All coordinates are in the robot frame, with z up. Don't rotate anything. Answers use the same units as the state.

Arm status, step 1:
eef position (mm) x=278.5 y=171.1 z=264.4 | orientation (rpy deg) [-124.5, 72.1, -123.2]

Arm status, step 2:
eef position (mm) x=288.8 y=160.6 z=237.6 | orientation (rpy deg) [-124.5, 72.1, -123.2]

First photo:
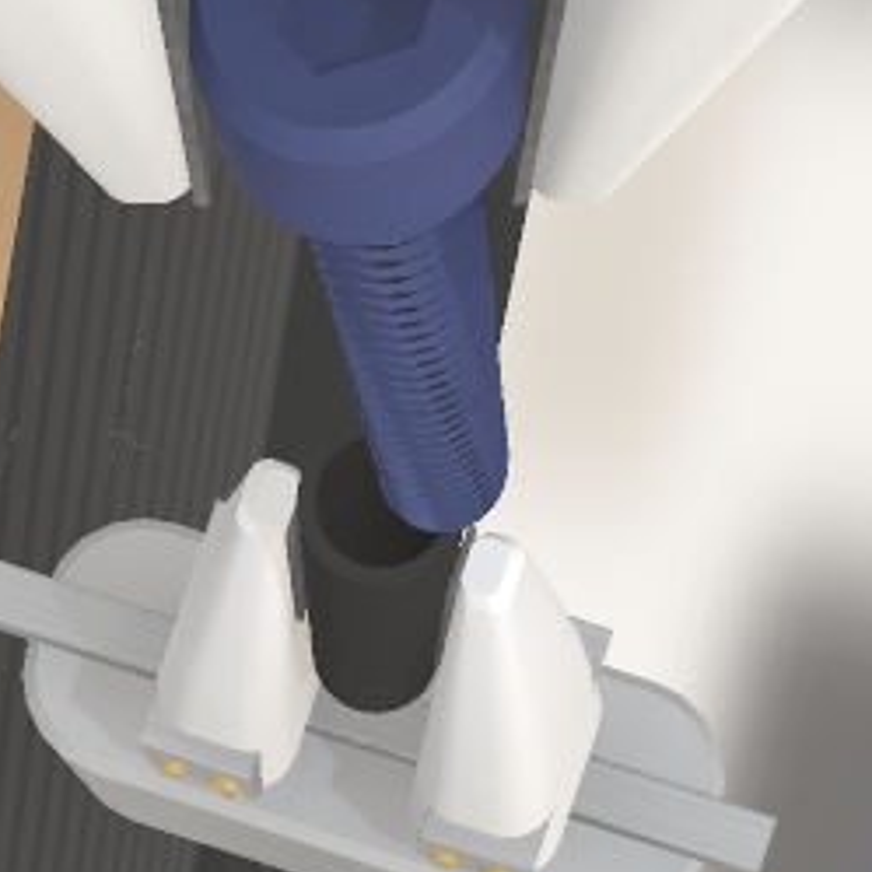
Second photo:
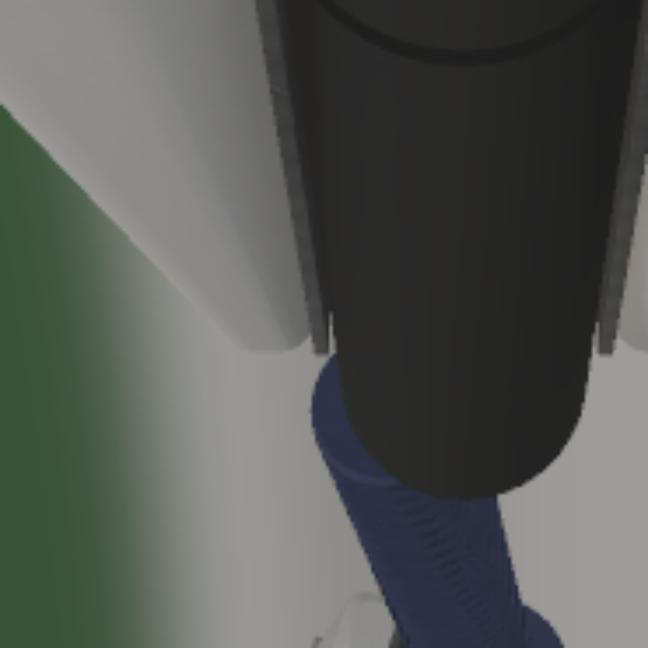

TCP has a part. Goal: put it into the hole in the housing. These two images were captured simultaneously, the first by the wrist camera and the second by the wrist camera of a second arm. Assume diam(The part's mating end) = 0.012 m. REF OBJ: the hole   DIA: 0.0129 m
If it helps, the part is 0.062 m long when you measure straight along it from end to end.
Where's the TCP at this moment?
x=288.8 y=160.6 z=237.6

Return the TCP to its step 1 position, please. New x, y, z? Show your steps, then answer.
Now at x=288.8 y=160.6 z=237.6
Move by x=-10.3 y=10.5 z=26.8
x: 288.8 - 10.3 = 278.5
y: 160.6 + 10.5 = 171.1
z: 237.6 + 26.8 = 264.4
Answer: x=278.5 y=171.1 z=264.4
